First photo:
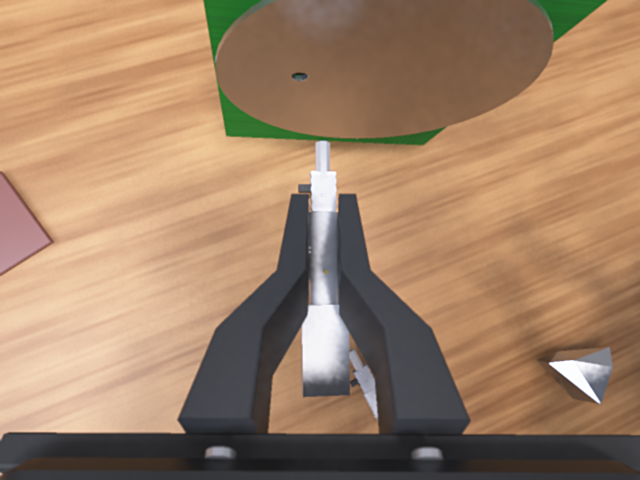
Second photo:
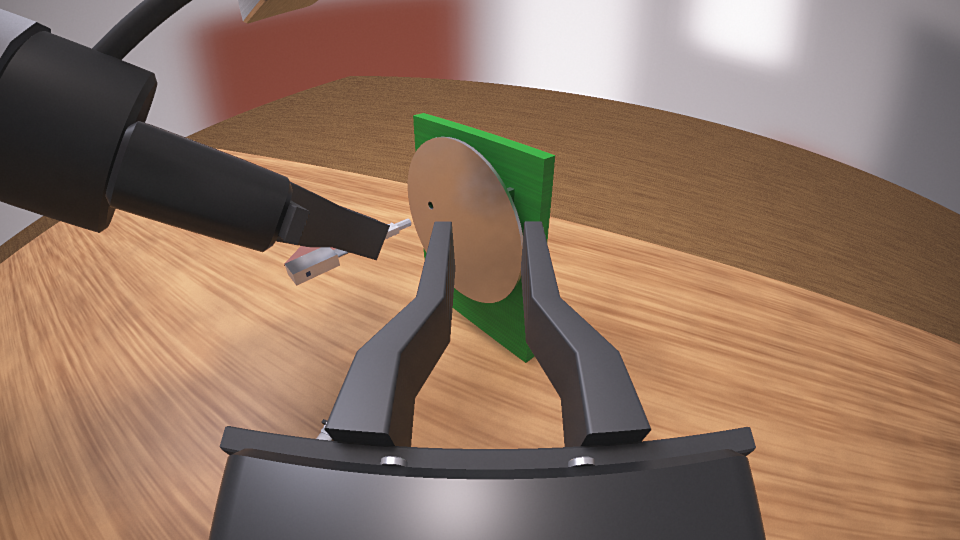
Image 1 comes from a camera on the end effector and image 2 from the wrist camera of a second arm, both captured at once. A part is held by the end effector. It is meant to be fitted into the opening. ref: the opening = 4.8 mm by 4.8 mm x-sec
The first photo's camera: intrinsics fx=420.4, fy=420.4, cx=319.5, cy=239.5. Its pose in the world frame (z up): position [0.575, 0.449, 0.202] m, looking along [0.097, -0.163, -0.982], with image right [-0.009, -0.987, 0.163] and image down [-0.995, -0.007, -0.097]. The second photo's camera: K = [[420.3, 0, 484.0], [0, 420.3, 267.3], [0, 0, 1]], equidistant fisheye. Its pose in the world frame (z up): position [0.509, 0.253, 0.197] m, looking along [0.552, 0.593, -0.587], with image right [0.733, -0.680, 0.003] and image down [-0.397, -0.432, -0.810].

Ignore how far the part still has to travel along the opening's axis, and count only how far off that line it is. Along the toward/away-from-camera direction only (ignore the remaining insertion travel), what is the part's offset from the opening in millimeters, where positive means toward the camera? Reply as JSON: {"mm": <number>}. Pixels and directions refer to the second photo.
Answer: {"mm": 5.4}

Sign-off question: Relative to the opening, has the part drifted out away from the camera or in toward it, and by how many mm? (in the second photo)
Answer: In toward the camera, 5.4 mm

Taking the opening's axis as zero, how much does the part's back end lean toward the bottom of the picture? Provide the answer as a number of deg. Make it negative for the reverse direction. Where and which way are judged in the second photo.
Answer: 0
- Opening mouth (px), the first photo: (299, 76)
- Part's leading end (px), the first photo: (322, 143)
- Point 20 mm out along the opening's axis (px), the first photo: (300, 141)
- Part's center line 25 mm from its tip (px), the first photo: (323, 226)
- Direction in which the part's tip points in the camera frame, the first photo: [-0.01, -1.00, 0.10]
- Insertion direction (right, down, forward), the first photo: [-0.01, -1.00, 0.10]
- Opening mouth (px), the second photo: (430, 205)
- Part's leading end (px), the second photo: (409, 222)
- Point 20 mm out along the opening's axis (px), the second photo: (402, 216)
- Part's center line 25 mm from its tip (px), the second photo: (370, 238)
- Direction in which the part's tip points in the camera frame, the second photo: [0.73, -0.40, 0.55]
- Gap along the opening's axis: 19.9 mm
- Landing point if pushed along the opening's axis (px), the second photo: (437, 210)
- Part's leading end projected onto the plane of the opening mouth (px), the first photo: (321, 79)
